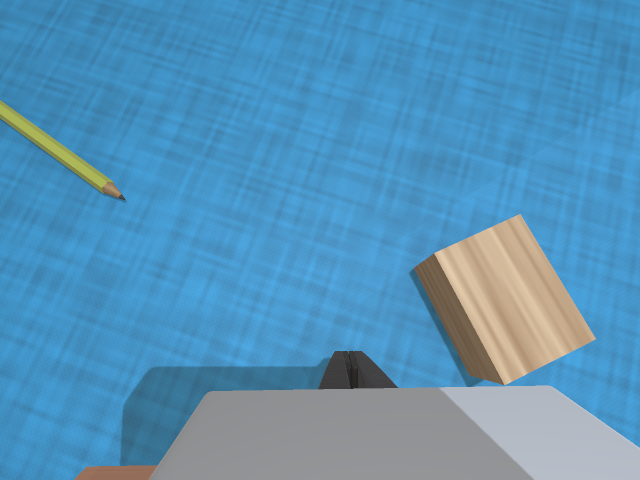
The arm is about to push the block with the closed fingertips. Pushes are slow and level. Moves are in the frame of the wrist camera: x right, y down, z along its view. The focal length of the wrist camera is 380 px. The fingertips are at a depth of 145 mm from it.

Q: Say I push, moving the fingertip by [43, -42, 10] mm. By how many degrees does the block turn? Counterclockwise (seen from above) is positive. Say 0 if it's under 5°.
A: -25
